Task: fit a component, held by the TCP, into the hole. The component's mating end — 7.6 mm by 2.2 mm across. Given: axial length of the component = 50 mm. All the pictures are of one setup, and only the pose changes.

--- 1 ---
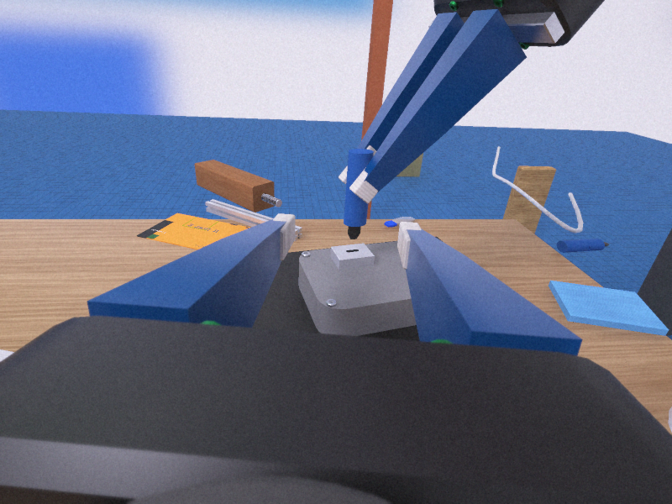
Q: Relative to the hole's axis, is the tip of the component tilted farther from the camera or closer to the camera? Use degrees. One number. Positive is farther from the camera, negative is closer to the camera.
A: 0
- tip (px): (353, 238)
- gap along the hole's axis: 7.9 mm

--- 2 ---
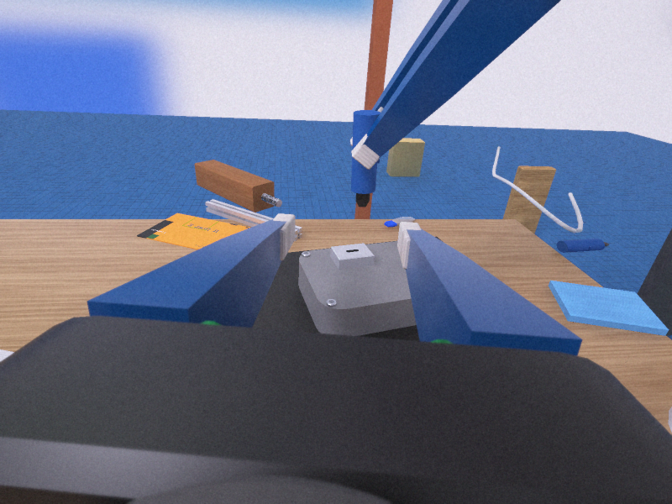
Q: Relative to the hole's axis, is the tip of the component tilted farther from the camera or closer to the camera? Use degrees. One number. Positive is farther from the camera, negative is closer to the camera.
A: 5
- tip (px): (362, 206)
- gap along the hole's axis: 27.6 mm

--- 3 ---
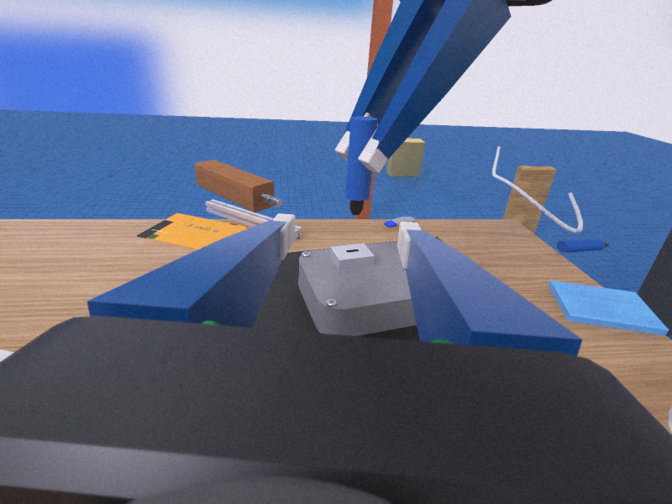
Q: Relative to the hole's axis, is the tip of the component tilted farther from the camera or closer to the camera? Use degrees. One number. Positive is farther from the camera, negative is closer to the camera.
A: 0
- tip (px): (355, 214)
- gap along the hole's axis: 24.7 mm

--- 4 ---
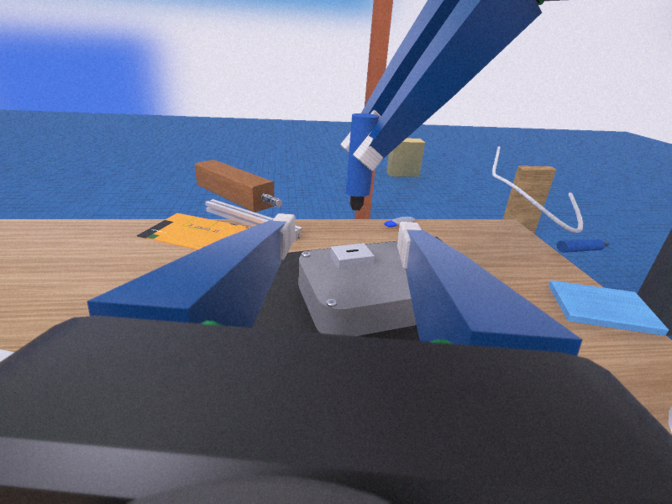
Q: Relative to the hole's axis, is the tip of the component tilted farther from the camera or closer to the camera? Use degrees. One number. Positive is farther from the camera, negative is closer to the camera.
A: 2
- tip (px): (356, 210)
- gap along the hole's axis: 25.7 mm

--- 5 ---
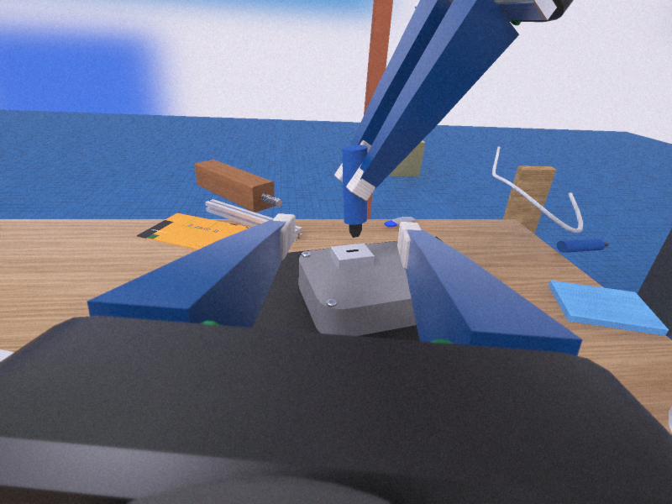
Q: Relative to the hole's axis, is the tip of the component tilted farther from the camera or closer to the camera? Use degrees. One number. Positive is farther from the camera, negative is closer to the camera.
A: 1
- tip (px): (355, 236)
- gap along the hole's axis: 10.3 mm

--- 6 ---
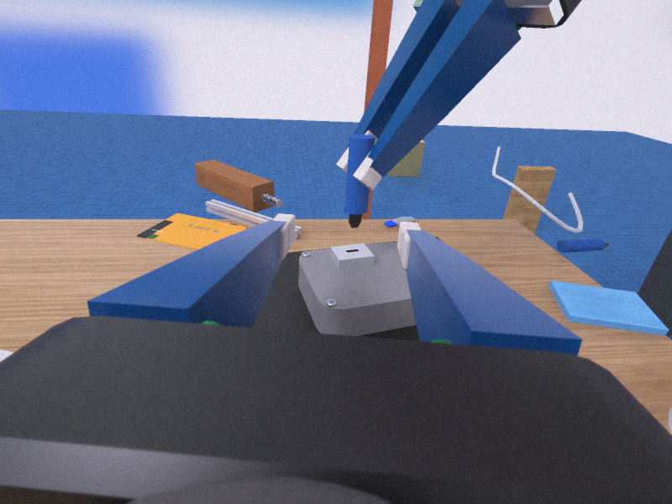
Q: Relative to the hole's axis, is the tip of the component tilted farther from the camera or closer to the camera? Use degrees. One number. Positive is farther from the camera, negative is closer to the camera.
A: 0
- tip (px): (354, 227)
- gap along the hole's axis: 15.2 mm

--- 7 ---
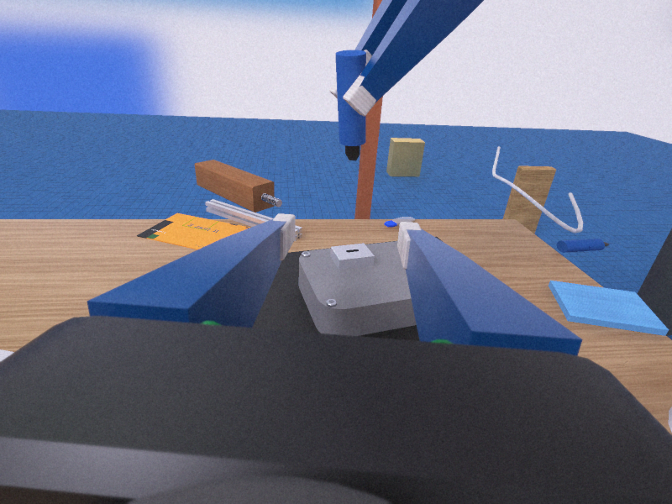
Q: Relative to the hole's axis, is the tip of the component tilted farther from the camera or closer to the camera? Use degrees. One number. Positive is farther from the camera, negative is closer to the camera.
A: 13
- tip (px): (352, 160)
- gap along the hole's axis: 53.8 mm

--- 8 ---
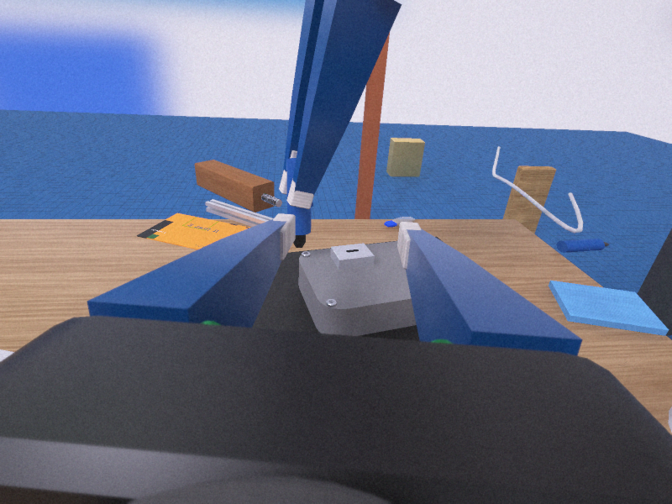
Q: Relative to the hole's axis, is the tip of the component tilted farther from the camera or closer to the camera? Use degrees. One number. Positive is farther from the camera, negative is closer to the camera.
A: -1
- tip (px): (299, 247)
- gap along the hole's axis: 1.8 mm
